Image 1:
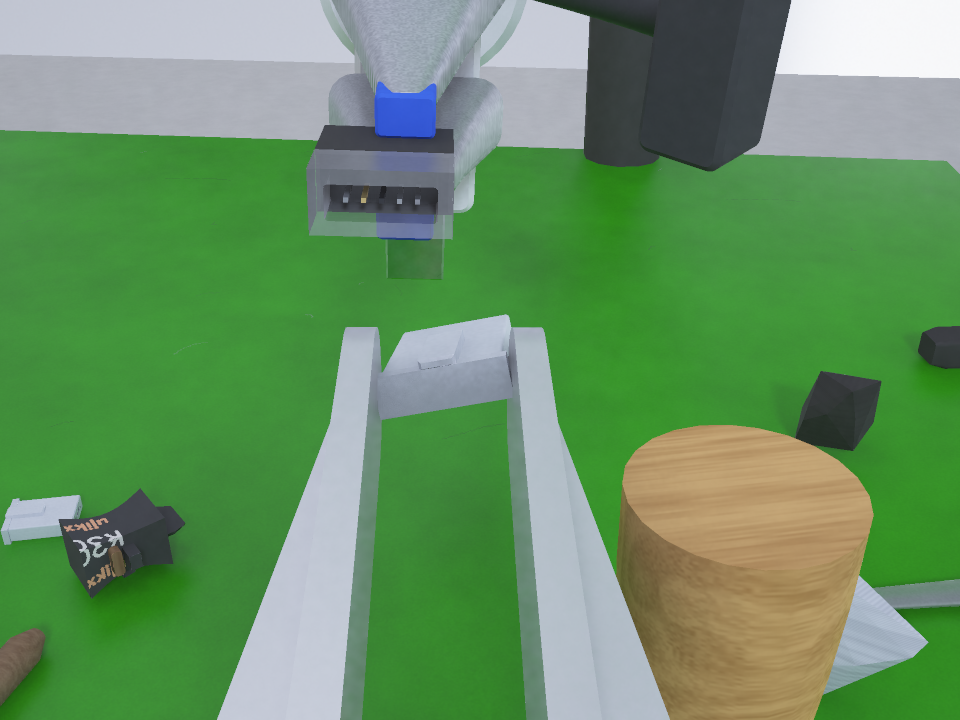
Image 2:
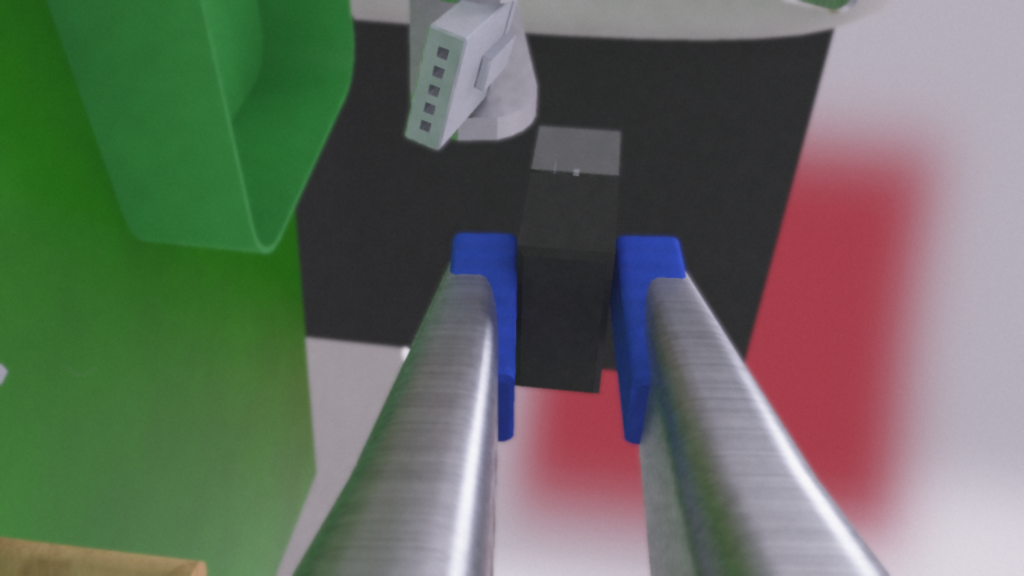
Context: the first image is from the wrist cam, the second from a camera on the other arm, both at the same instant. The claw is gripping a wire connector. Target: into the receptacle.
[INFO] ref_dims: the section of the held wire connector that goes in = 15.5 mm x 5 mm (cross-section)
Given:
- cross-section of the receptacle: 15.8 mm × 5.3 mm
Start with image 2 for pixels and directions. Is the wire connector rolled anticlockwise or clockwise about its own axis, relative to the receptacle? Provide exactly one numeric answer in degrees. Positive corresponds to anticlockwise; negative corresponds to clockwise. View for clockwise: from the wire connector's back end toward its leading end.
14.3
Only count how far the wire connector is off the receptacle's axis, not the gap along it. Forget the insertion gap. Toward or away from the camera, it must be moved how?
Away from the camera
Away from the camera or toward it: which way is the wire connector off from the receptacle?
toward
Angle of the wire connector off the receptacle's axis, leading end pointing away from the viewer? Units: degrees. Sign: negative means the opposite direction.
-4.6
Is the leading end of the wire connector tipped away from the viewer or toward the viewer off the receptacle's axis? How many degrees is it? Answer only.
Toward, 4.6 degrees
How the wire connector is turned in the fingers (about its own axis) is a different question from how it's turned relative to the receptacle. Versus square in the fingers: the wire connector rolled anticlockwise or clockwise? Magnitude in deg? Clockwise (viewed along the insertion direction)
Anticlockwise, 12.3 degrees
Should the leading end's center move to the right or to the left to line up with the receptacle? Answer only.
Right
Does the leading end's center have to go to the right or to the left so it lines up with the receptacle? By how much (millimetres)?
Right, 20.2 mm
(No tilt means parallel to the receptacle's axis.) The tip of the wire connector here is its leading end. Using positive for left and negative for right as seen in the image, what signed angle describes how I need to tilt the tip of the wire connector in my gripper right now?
-10.8°
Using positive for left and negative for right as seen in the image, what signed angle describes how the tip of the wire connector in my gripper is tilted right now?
10.8°
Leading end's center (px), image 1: [458, 339]
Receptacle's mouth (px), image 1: [380, 204]
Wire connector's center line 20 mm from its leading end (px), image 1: [443, 385]
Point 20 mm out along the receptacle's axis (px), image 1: [371, 258]
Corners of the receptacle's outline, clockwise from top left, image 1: [322, 184], [438, 187], [437, 224], [324, 220]
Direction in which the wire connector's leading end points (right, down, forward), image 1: [0.08, -0.30, 0.95]
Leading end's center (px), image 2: [433, 90]
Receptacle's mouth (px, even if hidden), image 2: [574, 199]
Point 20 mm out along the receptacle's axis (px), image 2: [583, 120]
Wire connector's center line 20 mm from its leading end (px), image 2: [484, 42]
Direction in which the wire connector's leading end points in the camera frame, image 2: [-0.28, 0.53, -0.80]
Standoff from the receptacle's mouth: 4.5 mm
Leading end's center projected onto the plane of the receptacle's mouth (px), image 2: [426, 108]
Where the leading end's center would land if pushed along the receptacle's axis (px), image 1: [458, 326]
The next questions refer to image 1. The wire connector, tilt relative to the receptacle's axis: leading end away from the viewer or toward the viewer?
Away
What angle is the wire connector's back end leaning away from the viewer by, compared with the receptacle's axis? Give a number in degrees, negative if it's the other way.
-9.5
